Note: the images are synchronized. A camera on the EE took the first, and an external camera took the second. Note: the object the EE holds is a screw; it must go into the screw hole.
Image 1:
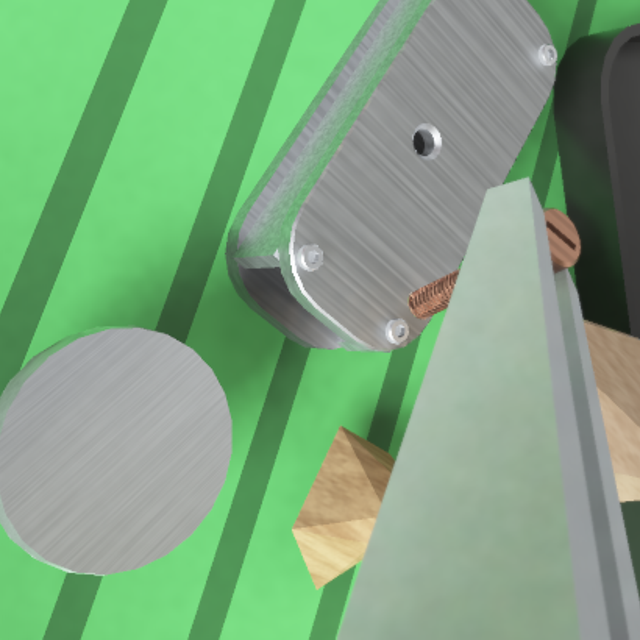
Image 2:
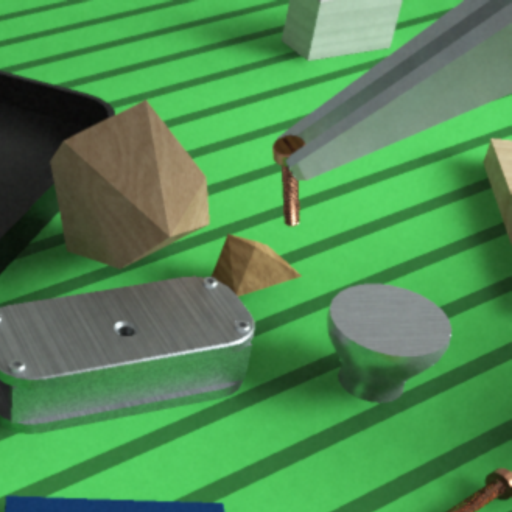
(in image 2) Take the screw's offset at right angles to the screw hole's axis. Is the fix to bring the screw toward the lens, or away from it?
Toward the lens, 14 mm.
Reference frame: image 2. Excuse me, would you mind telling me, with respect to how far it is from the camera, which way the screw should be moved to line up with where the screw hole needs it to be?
Nearer the camera
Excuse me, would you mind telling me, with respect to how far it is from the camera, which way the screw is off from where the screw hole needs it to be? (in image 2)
Too far from the camera
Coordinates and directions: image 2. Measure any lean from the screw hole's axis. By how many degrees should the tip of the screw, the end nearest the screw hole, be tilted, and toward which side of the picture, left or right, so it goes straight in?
11° to the left
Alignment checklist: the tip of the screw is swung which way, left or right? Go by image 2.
right
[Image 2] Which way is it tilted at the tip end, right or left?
right
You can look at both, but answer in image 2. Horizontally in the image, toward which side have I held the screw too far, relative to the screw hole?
The right.
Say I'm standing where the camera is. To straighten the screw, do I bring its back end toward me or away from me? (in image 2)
Away
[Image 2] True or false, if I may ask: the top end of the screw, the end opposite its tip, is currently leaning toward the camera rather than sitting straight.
True
